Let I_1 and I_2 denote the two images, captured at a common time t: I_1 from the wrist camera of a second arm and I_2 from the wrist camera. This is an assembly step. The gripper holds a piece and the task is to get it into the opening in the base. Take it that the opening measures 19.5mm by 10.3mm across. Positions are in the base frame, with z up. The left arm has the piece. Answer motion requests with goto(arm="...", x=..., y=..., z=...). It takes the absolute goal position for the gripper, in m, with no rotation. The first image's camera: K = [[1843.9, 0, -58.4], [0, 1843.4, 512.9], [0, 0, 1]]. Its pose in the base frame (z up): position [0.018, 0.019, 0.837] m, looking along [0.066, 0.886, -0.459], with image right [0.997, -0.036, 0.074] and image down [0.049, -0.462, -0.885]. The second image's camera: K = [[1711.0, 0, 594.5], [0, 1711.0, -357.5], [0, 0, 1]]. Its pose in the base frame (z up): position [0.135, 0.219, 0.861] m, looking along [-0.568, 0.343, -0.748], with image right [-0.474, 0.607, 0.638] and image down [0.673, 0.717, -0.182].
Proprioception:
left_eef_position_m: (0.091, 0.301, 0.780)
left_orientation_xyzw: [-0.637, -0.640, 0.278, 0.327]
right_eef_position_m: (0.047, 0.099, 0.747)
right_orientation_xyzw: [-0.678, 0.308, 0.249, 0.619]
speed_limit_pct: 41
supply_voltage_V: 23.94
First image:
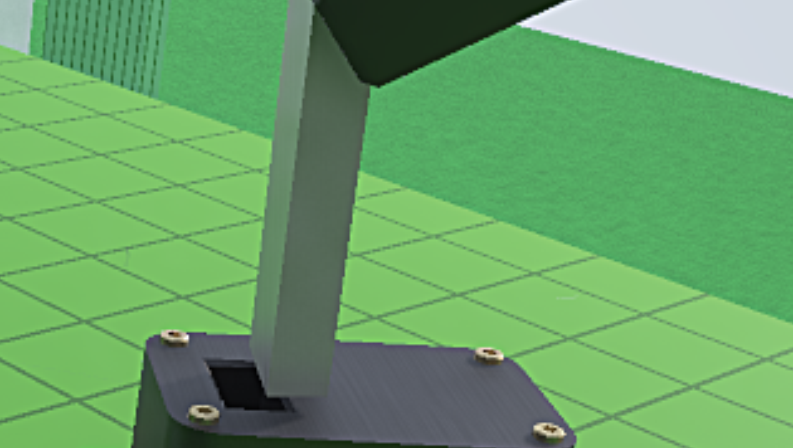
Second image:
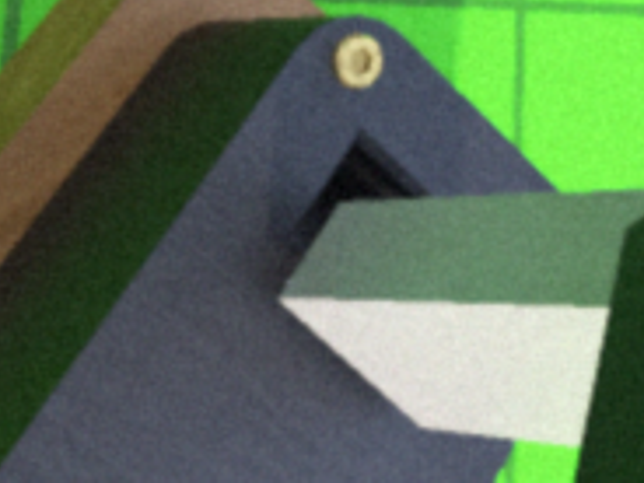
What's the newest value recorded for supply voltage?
23.94 V

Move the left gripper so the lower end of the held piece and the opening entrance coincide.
goto(arm="left", x=0.085, y=0.301, z=0.777)

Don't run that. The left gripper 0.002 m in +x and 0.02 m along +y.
goto(arm="left", x=0.093, y=0.321, z=0.780)
